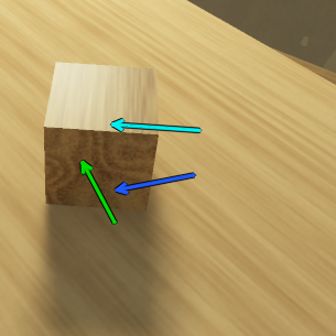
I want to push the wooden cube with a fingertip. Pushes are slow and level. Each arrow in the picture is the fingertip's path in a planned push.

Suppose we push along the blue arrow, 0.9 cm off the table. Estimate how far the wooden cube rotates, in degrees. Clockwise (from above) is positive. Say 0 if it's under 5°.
32
